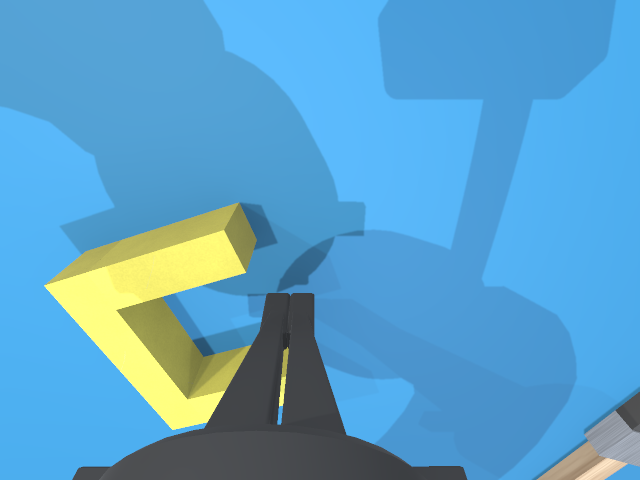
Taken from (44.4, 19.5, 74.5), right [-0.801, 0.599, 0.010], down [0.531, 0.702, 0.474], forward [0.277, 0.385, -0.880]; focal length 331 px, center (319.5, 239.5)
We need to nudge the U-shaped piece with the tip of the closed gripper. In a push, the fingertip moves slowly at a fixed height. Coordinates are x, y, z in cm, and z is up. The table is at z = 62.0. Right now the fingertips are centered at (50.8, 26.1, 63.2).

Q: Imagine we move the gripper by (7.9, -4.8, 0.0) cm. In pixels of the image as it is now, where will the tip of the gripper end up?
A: (84, 319)

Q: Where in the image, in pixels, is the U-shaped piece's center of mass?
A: (187, 331)

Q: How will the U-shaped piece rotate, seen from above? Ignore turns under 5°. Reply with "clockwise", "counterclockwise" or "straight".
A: counterclockwise

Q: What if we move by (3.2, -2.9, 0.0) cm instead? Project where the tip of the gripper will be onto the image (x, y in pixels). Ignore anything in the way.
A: (188, 294)

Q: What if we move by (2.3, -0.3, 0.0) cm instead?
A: (246, 320)

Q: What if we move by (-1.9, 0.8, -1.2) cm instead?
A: (337, 276)
